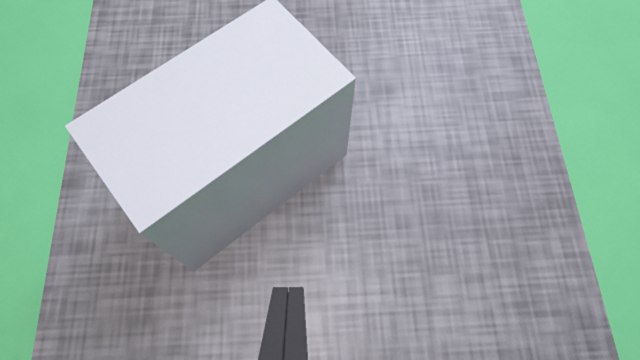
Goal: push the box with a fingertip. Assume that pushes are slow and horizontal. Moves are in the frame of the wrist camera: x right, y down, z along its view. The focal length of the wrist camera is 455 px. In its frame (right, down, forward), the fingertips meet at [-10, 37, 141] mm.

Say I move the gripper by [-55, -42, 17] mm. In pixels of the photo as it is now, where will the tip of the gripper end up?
[133, 166]

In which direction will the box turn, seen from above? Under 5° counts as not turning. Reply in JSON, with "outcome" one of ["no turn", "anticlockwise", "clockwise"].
{"outcome": "clockwise"}
